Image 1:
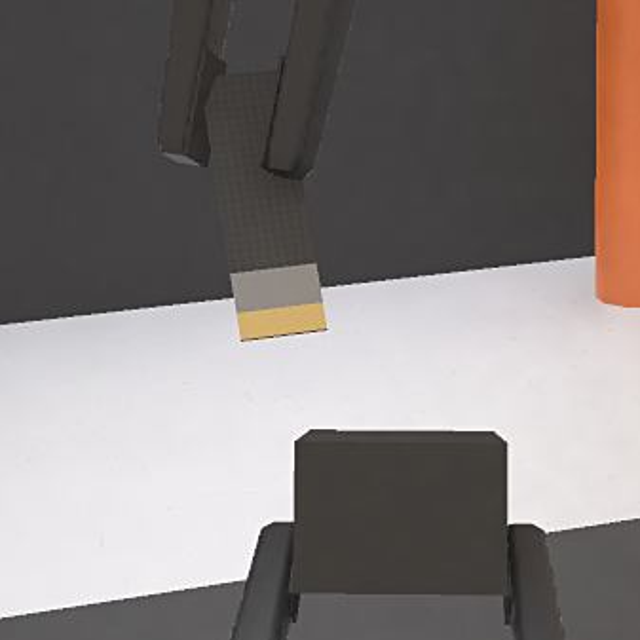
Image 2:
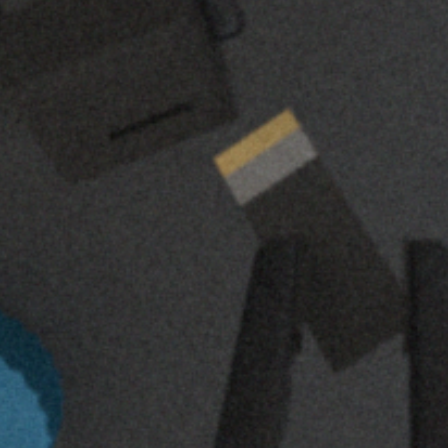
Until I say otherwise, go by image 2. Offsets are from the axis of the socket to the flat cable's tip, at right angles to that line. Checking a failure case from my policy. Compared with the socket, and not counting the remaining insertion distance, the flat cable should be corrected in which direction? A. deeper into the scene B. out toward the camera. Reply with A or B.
A
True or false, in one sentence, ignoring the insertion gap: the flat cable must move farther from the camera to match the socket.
True, it must move farther from the camera.
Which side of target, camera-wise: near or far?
Near.
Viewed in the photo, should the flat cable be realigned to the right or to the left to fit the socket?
Left
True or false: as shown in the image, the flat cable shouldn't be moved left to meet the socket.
False
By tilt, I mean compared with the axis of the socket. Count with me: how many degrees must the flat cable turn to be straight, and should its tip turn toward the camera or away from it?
4.2 degrees, away from the camera.
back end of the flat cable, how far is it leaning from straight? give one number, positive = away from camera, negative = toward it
+4.2°
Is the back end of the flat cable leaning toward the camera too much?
No
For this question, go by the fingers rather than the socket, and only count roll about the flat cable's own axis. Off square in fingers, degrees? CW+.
-23.3°
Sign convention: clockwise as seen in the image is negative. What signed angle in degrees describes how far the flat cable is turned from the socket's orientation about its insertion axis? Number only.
6.8
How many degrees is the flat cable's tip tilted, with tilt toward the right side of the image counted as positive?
-12.0°
